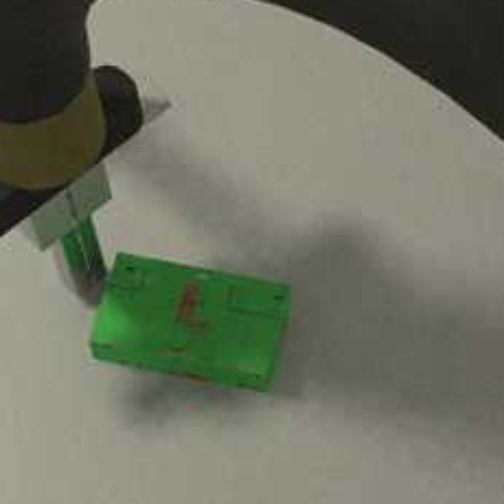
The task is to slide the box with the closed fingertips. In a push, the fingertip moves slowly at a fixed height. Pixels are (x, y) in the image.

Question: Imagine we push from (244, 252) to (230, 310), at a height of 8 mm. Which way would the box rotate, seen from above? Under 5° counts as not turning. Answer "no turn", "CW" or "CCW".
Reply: CW
